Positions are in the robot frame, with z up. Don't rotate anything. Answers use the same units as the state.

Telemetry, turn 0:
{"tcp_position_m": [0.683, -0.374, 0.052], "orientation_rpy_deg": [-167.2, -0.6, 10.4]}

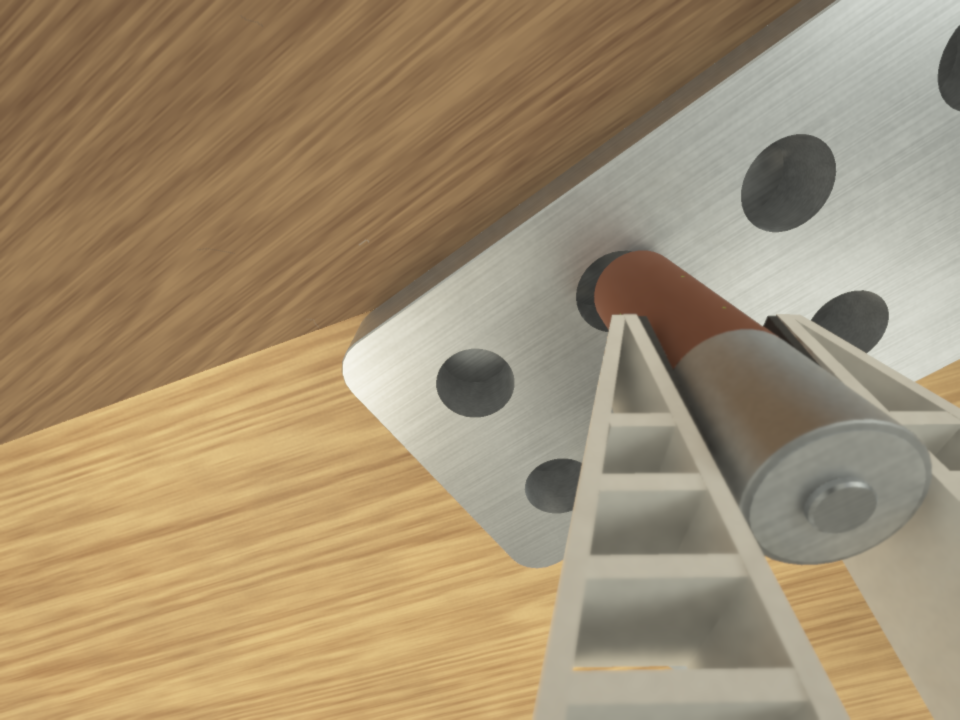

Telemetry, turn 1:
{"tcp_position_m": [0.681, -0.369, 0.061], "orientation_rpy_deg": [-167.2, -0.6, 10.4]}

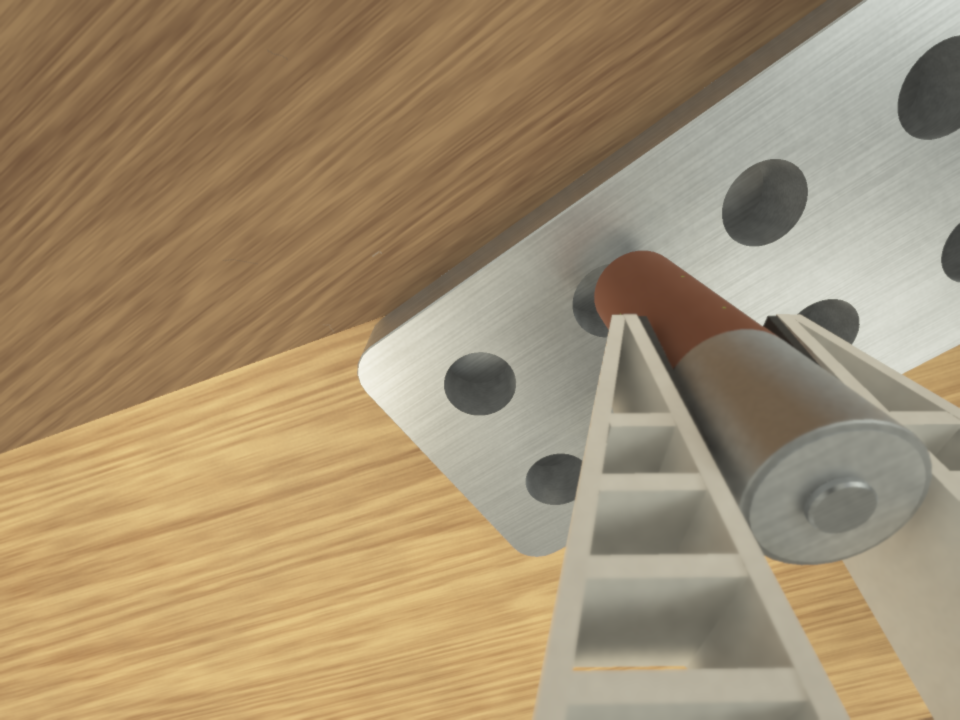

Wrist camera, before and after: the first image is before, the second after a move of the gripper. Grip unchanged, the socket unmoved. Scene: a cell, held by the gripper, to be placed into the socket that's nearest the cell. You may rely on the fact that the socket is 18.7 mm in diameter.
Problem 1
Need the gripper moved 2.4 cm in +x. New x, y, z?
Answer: [0.705, -0.369, 0.061]

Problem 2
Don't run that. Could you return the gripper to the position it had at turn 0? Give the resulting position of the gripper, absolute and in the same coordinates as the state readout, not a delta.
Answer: [0.683, -0.374, 0.052]
